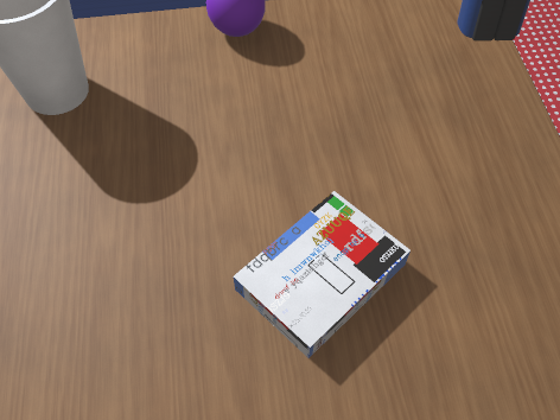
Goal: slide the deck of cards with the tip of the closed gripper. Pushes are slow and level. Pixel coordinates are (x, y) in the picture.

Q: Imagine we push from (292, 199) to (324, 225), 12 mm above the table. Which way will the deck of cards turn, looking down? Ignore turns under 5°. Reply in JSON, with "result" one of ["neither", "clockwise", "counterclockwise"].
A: {"result": "clockwise"}
